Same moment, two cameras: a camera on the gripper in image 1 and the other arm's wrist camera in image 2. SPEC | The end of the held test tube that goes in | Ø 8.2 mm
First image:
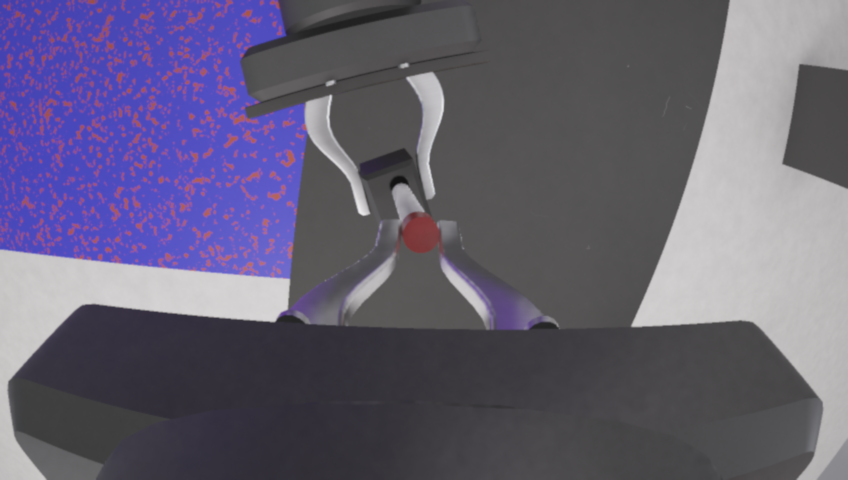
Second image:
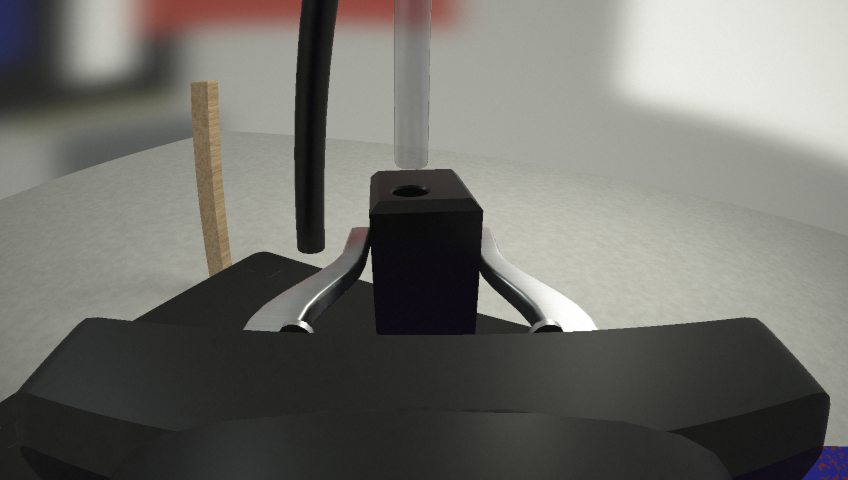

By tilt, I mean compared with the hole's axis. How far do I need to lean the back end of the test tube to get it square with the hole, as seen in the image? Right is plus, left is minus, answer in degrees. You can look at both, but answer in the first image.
2°
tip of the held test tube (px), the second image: (411, 164)
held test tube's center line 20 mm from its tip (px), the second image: (411, 83)
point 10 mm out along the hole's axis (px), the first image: (401, 190)
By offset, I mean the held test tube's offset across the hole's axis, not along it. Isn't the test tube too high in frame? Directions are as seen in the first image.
No
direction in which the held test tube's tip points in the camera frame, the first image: [-0.11, -0.26, 0.96]
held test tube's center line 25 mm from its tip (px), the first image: (405, 200)
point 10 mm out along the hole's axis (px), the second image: (409, 150)
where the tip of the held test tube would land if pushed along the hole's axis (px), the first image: (399, 189)
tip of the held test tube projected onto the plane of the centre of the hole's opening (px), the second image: (411, 188)
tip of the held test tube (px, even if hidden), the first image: (401, 192)
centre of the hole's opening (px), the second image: (410, 190)
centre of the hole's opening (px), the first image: (399, 185)
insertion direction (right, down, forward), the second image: [0.00, 0.91, 0.41]
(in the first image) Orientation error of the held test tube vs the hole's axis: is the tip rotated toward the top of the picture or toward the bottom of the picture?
down
